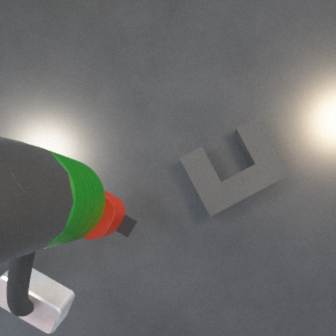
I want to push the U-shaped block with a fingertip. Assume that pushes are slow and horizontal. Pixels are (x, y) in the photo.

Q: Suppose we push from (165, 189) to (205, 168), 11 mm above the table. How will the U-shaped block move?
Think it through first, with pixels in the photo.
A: In the photo, it goes mostly right.
The center of mass is at (235, 171).
The push's line passes above the center of mass.
Pushing right, above the center of mass, turns it clockwise.
Answer: It slides, and turns clockwise by about 10° (seen from above).
